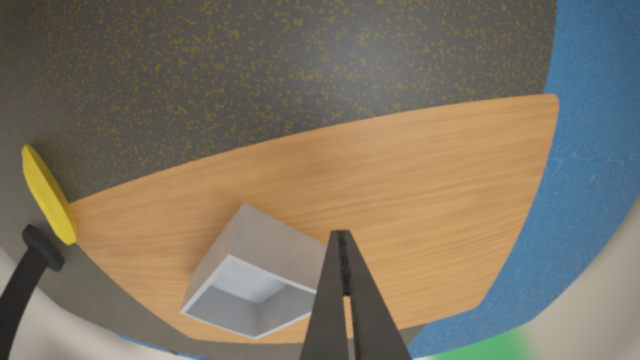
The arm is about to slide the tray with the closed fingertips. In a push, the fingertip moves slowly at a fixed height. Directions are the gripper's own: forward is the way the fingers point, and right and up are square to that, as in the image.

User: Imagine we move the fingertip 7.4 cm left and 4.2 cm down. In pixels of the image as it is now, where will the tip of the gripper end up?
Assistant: (224, 275)

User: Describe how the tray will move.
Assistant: It slides, and turns counterclockwise by about 20° (seen from above).

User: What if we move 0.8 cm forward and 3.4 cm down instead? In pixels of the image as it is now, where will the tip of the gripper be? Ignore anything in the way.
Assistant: (336, 259)

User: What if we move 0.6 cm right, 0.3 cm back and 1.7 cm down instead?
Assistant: (349, 256)

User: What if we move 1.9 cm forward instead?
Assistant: (337, 207)

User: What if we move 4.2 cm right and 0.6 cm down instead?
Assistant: (414, 234)
